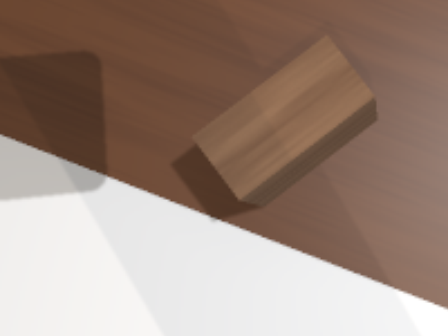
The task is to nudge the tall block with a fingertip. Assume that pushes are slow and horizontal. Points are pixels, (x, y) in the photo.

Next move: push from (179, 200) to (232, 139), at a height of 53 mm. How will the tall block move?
It slides, and turns clockwise by about 20° (seen from above).
